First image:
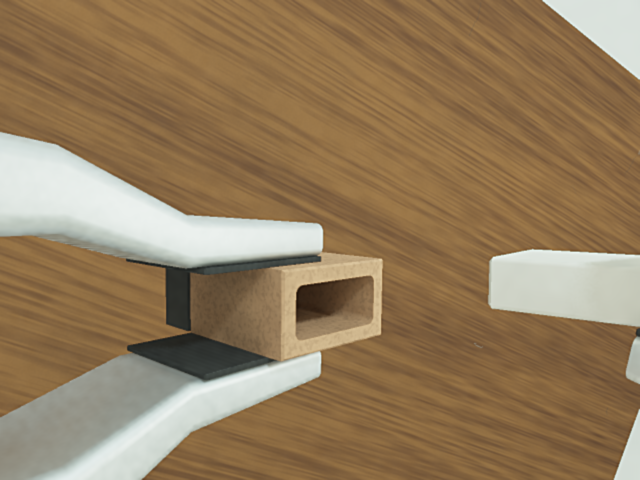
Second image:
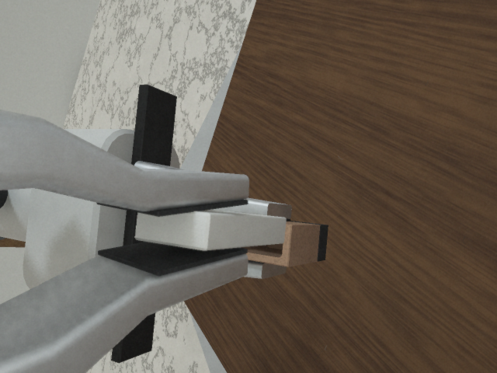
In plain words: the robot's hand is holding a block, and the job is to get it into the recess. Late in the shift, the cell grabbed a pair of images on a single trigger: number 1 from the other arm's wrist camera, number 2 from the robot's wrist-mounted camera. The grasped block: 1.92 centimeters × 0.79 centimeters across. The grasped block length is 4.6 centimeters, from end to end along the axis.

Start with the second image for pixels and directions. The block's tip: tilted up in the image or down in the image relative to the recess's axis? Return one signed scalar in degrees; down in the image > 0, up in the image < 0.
0.0
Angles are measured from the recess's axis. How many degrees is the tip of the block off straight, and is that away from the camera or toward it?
5.5°, away from the camera
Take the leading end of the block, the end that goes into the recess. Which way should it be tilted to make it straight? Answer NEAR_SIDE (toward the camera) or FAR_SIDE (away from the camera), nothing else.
NEAR_SIDE
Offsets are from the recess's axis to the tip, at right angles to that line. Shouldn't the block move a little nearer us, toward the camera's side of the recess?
No
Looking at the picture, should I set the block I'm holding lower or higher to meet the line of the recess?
lower
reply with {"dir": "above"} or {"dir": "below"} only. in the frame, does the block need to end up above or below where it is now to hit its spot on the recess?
{"dir": "below"}
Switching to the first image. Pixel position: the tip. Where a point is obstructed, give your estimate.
(510, 276)
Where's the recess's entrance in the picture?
(337, 306)
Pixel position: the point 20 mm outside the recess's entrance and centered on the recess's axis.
(430, 324)
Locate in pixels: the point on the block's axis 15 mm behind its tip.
(609, 285)
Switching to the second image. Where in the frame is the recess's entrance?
(258, 241)
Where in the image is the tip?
(257, 227)
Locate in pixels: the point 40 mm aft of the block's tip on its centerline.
(185, 227)
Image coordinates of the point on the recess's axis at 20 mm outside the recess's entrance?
(229, 243)
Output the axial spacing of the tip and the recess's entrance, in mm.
26.2 mm
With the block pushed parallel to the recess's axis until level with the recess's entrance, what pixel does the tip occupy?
(293, 226)
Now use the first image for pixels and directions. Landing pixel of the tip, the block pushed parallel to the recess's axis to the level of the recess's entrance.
(385, 262)
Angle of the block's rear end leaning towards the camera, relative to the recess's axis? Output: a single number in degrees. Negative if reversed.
-5.2
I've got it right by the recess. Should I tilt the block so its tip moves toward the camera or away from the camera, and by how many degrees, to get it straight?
Tip away from the camera, 5.2°
